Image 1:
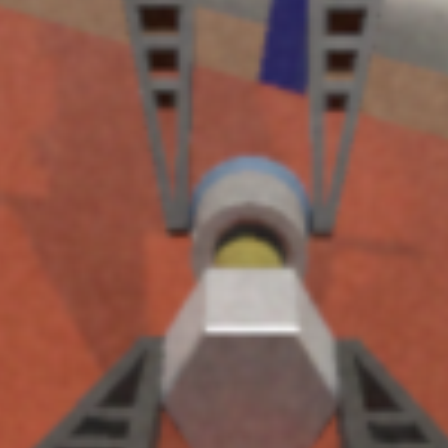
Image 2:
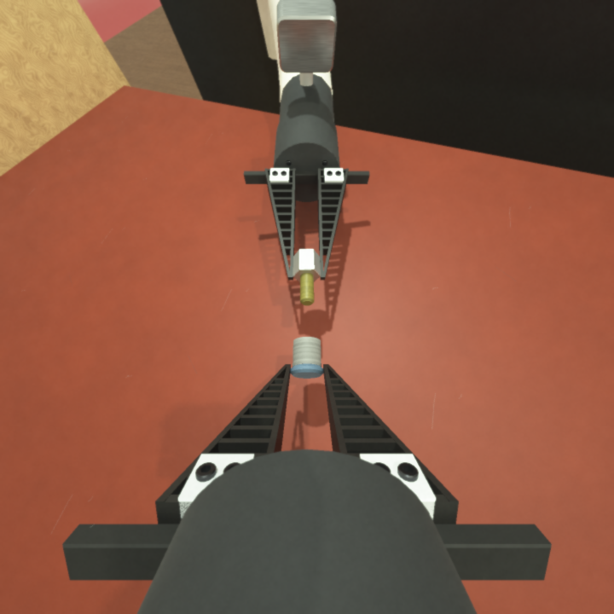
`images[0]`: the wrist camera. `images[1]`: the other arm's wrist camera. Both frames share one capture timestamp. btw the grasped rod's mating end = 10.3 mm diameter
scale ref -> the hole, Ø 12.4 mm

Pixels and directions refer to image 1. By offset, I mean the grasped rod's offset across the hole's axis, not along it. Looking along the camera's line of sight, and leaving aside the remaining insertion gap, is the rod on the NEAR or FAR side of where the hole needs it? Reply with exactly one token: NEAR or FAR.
NEAR
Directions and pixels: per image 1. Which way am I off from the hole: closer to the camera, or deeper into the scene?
Closer to the camera.
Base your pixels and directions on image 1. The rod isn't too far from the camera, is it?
No, it isn't.
